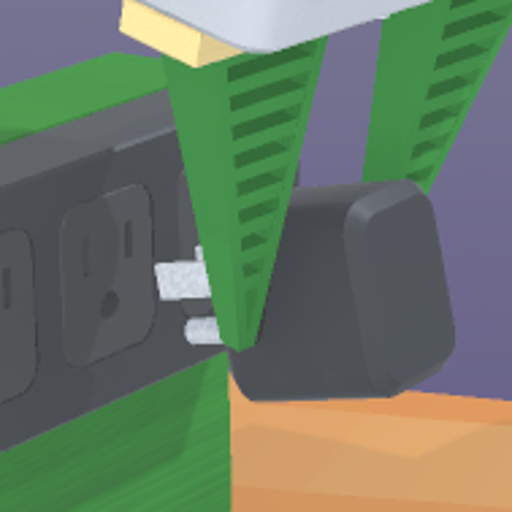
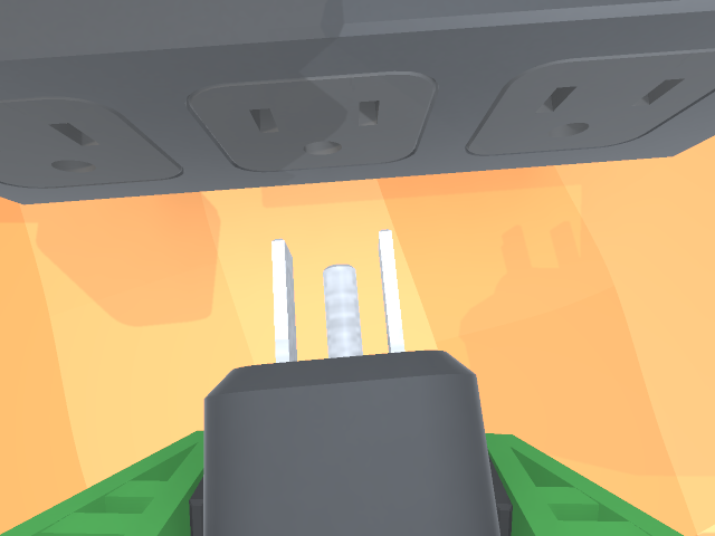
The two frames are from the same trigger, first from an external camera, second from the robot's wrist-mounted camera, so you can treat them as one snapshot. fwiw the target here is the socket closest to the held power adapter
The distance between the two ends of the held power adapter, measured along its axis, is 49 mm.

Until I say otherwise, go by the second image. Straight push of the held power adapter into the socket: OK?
Not yet. Tilt the held power adapter's tail end 11° further from the camera, pivoting on its tip. Move the held power adapter 1 mm to the left and 2 mm nearer to the camera. Then guide it straight in.
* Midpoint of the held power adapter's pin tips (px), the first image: (184, 300)
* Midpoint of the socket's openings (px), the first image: (108, 275)
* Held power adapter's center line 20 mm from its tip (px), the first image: (275, 294)
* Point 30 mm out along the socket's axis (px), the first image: (245, 300)
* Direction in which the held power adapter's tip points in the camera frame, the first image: [-0.83, -0.02, 0.55]
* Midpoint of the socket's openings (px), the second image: (319, 133)
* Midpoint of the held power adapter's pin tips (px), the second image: (336, 255)
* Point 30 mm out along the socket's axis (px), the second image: (336, 361)
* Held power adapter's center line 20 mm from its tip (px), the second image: (347, 409)
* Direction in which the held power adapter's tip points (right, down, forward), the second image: [-0.08, -0.95, 0.29]
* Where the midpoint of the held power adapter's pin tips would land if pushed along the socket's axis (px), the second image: (327, 139)
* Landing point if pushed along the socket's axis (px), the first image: (112, 286)
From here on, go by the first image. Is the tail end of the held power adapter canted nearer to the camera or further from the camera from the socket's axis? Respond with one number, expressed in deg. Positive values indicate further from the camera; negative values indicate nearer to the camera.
-4
